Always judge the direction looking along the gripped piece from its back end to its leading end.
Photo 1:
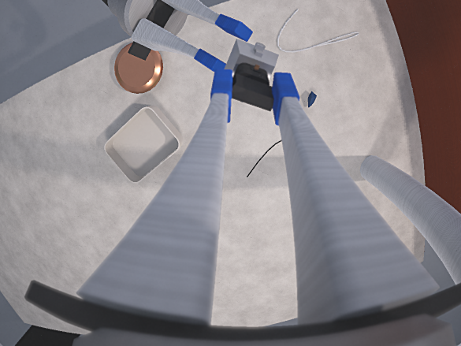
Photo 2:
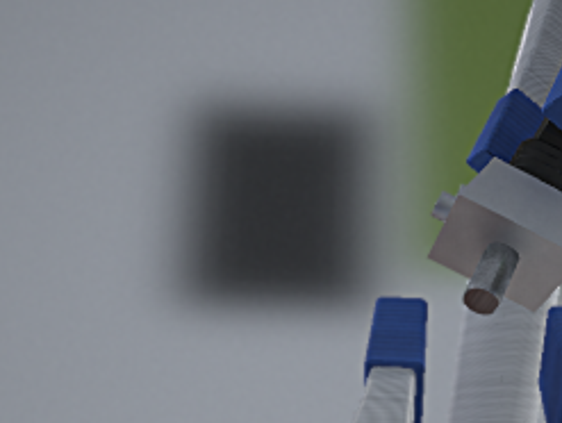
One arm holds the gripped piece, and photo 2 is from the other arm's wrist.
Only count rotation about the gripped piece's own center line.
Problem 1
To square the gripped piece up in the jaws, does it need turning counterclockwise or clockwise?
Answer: counterclockwise
